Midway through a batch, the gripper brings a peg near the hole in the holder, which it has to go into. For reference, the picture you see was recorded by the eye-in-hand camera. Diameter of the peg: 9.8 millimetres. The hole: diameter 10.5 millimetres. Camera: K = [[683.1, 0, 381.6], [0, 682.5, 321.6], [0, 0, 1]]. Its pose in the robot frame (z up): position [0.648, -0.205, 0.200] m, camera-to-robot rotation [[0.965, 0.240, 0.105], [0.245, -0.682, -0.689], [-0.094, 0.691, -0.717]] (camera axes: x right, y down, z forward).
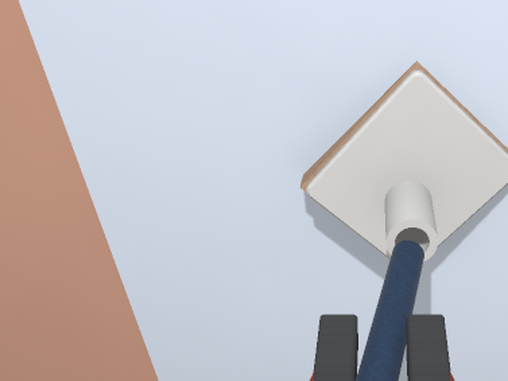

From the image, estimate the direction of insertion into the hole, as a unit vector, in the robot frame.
[-0.07, -0.14, -0.99]

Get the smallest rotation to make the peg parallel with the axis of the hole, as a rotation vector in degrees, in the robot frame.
[-2, 10, -1]
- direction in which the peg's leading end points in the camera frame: [0.16, -0.59, 0.79]
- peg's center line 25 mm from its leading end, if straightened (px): [412, 302]
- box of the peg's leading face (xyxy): [392, 240, 424, 268]
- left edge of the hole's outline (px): [394, 244]
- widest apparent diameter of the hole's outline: 35 px
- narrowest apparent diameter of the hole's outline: 30 px
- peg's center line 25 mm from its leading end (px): [396, 301]
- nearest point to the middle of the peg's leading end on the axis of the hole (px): [412, 245]
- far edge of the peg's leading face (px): [409, 268]

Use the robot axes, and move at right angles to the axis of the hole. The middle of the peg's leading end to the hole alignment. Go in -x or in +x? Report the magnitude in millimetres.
0.3 mm +x
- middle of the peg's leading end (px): [408, 254]
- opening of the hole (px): [412, 242]

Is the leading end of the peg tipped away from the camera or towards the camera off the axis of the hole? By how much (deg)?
1° away

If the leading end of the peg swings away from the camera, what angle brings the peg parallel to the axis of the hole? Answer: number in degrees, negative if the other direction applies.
-1

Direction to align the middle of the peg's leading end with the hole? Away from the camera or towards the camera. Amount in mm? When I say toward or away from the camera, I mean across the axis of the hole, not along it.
2.9 mm towards

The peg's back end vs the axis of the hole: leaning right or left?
left

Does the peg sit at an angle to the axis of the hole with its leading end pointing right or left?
right
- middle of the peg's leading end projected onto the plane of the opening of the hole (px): [408, 251]
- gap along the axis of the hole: 1.8 mm
